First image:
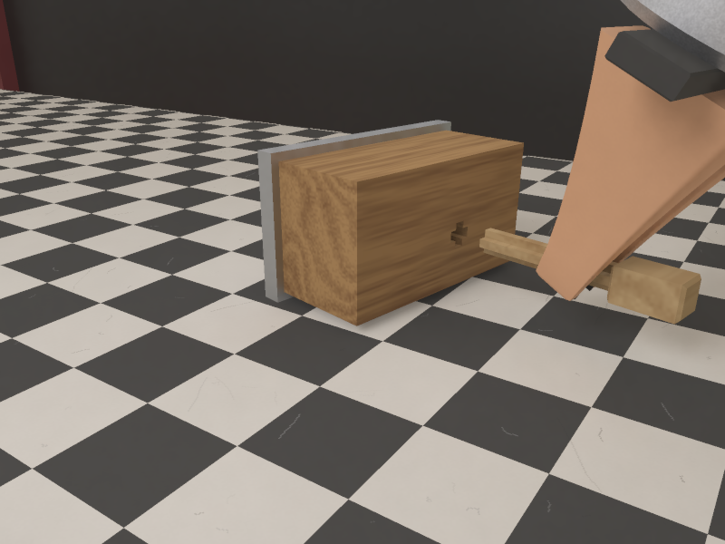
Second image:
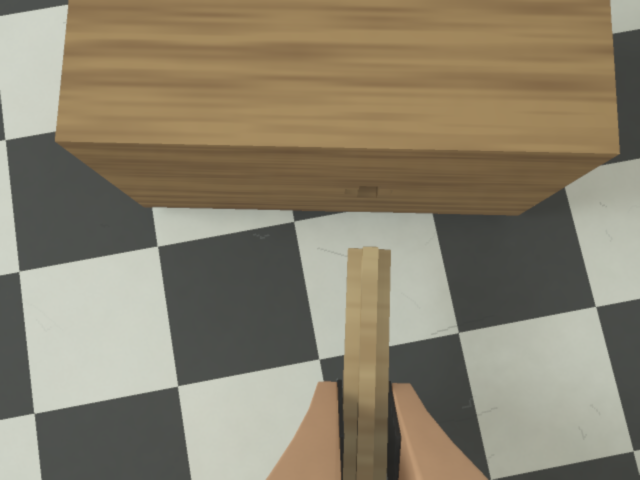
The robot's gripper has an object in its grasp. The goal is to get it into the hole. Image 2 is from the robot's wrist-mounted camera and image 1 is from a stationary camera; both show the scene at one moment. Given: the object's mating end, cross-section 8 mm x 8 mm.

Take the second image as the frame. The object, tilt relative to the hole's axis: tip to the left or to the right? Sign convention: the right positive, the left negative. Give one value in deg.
1.0
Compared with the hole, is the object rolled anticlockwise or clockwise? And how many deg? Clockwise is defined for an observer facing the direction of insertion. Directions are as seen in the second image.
0.4 deg anticlockwise
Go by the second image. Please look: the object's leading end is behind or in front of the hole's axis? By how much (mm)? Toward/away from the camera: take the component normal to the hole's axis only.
0.8 mm in front
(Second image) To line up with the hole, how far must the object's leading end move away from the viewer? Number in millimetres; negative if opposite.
0.8
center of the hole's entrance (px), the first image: (459, 234)
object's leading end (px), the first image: (486, 240)
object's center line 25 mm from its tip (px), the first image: (552, 259)
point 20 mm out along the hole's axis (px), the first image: (508, 248)
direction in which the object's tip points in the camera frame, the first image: [-0.68, -0.28, 0.68]
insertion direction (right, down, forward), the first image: [-0.69, -0.28, 0.67]
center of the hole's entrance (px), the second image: (368, 192)
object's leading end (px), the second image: (369, 249)
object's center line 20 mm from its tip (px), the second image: (366, 357)
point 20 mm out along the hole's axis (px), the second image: (367, 295)
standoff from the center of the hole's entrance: 11.4 mm
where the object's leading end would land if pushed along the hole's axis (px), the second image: (369, 191)
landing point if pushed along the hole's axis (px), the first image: (459, 232)
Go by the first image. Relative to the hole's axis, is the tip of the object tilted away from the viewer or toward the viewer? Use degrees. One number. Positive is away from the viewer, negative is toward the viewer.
1.0
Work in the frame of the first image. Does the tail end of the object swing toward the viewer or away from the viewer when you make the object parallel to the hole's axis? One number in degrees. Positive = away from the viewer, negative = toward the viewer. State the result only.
1.0
